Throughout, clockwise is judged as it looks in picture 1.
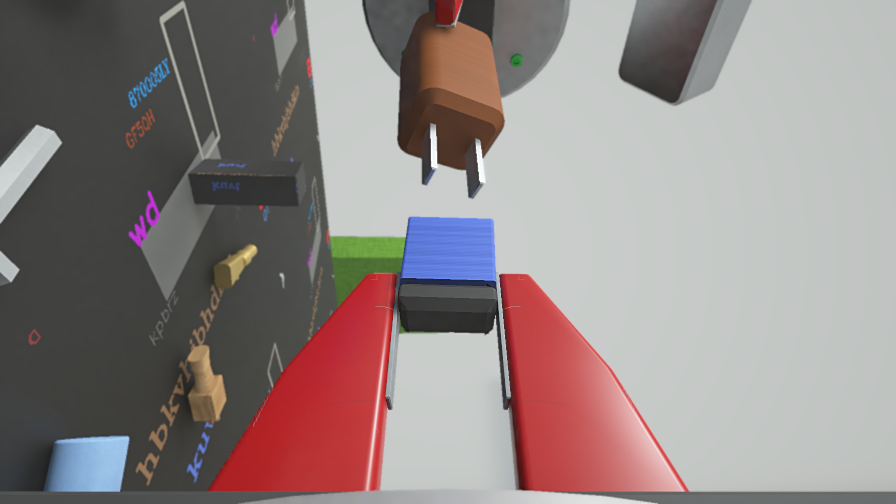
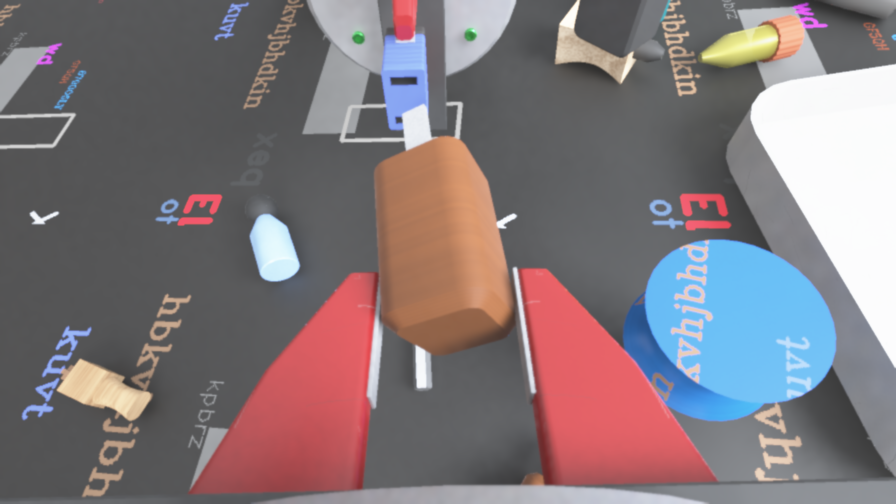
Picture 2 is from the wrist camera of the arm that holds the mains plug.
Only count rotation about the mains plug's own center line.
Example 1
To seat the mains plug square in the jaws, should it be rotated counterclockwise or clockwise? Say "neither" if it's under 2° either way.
Counterclockwise
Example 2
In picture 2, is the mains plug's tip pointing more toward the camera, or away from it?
Away
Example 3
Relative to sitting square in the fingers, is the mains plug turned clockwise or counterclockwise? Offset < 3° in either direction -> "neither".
Clockwise
